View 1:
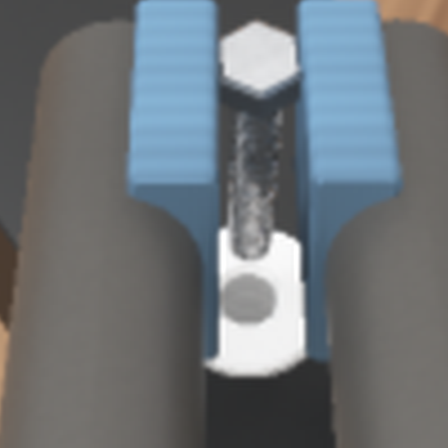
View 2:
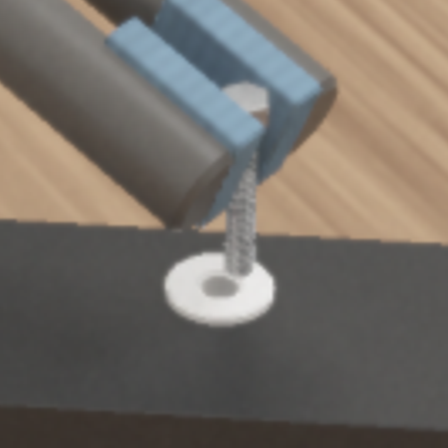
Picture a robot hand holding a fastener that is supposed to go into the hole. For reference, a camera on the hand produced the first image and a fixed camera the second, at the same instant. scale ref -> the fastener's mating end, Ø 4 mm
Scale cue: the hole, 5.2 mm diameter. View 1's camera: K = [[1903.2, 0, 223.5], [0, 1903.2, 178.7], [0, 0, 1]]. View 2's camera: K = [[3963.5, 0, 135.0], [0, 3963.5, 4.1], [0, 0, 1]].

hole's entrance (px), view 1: [248, 295]
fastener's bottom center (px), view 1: [249, 244]
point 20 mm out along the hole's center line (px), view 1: [253, 173]
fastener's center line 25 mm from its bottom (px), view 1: [258, 77]
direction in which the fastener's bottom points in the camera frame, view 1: [-0.01, 0.53, 0.85]
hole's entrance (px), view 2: [219, 283]
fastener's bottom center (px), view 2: [238, 270]
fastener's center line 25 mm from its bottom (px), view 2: [244, 113]
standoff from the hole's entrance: 3.7 mm
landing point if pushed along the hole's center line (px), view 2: [237, 292]
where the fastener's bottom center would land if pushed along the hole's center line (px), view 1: [248, 265]
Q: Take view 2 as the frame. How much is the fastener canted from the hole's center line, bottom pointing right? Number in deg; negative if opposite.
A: 0.3
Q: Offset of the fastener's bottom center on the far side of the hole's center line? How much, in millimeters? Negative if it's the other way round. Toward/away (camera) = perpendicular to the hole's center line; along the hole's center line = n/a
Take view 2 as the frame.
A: -1.8
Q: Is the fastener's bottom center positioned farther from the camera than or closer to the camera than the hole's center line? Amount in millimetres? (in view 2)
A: closer, 1.8 mm
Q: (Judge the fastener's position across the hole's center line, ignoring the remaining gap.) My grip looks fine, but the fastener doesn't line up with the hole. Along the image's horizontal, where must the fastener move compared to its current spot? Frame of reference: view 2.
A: To the left of it.
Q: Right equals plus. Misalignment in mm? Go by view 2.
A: 2.4 mm
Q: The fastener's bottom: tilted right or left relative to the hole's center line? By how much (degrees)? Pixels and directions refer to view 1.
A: left, 0.5°
